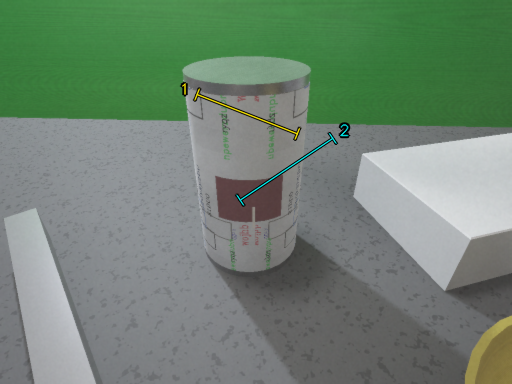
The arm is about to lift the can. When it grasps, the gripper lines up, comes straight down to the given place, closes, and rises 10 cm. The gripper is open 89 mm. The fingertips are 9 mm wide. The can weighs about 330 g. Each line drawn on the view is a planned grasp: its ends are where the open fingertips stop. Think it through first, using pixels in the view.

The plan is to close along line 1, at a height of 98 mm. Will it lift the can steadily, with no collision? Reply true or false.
Open fingertips: (197, 94) and (297, 133)
Way in: clear.
The fingers overlap it by 24 mm from their tips.
Width at the pads: 65 mm
Once gripped, the pads press on it head-on.
Weight: about 330 g
Center of mass: (248, 170), 1 mm horizontally from the middle of where it's gripped
The pads can hold that.
Answer: true
